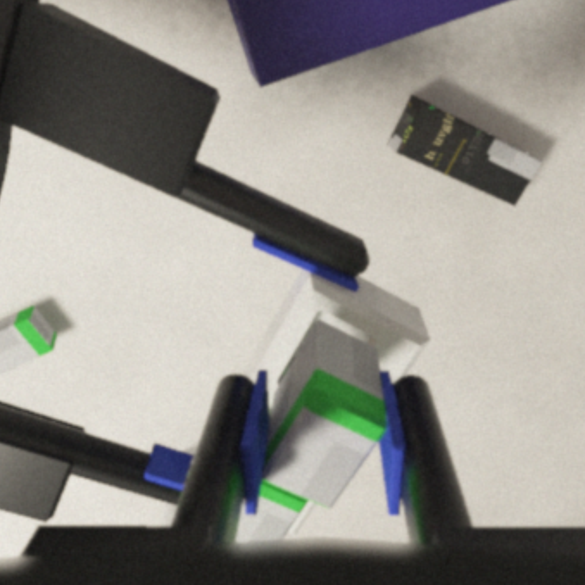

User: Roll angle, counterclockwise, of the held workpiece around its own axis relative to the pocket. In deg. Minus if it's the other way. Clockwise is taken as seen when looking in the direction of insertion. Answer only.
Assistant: 0

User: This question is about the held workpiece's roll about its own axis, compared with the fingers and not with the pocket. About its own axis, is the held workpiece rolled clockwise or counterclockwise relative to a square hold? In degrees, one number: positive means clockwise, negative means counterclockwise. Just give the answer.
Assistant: 28

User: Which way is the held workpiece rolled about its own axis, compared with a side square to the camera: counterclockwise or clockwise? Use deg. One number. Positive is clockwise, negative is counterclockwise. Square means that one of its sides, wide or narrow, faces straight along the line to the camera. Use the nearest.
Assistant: 28

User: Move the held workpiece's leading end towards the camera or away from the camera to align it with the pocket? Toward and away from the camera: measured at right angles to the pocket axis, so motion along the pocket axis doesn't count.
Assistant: away

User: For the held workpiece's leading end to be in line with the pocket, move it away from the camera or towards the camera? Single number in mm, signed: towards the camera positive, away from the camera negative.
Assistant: -2.3

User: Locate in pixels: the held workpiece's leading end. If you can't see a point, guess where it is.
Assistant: (324, 370)

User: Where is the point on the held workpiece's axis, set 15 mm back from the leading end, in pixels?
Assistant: (323, 421)

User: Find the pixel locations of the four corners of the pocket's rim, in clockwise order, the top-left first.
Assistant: (319, 308), (378, 339), (331, 411), (274, 384)

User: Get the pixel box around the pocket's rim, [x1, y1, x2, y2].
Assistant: [274, 308, 378, 411]

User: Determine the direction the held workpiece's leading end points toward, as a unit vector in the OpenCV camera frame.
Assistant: [0.00, -0.44, 0.90]

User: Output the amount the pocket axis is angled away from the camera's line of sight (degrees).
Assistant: 27

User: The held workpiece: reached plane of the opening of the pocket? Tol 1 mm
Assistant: no

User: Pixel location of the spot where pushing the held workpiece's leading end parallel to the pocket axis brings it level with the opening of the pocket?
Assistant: (324, 350)

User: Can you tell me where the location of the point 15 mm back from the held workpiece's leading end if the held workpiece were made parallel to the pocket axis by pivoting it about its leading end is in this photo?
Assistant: (324, 421)
